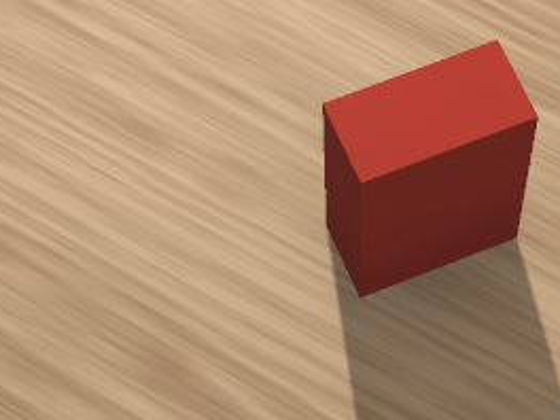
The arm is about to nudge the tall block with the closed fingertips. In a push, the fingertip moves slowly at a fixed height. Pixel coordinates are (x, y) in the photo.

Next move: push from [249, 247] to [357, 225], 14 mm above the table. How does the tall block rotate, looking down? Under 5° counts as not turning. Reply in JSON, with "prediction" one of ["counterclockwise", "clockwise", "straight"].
{"prediction": "straight"}
